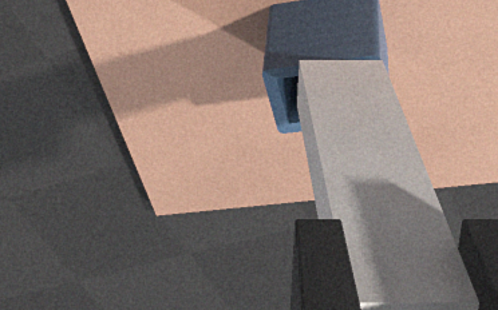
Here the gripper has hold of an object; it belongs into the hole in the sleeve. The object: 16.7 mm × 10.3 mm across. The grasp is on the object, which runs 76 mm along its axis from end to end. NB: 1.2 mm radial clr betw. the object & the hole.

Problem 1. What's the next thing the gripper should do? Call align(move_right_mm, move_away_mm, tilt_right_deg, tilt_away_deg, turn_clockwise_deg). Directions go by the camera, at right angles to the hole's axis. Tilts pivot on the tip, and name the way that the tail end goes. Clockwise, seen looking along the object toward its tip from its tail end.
align(-2.4, 5.4, -7, 13, -14)
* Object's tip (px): (339, 83)
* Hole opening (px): (327, 96)
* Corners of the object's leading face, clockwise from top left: (299, 60), (382, 60), (378, 105), (297, 105)
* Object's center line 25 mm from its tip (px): (356, 143)
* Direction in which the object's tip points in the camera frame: [0.00, -0.46, 0.89]
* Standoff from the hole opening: 2.3 mm
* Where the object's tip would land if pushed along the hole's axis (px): (339, 76)
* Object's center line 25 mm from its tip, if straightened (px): (338, 168)
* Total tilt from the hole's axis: 14.9°
